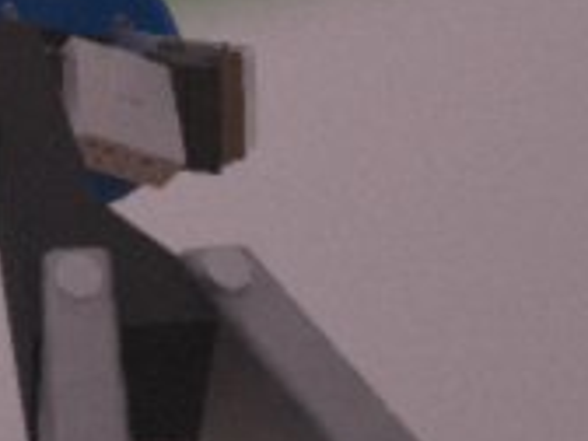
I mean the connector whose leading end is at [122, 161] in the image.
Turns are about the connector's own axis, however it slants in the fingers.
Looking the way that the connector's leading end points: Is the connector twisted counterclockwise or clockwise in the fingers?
Counterclockwise

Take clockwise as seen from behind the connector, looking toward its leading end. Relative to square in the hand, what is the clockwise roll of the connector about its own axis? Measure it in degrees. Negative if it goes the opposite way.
-16.2

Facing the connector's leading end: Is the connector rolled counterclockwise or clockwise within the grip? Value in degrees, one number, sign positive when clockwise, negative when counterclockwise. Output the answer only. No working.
16.2
